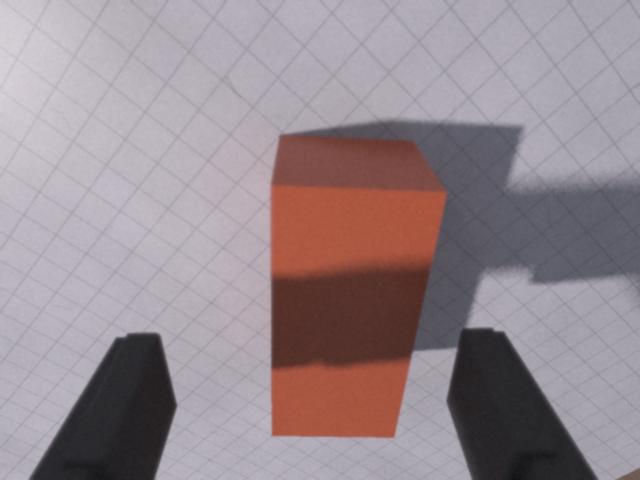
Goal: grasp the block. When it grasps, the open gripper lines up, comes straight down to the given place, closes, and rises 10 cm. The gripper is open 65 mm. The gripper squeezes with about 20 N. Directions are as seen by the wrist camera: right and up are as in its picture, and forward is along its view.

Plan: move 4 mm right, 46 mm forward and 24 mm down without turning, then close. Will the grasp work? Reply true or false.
true

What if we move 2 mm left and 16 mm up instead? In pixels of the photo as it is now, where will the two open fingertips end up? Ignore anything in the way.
(161, 302) and (443, 298)

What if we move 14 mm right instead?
(229, 371) and (511, 366)

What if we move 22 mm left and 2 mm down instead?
(72, 378) and (356, 373)

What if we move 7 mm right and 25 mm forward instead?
(222, 345) and (449, 341)

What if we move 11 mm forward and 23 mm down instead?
(185, 449) and (439, 444)

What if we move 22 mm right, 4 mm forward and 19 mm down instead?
(268, 444) and (538, 439)
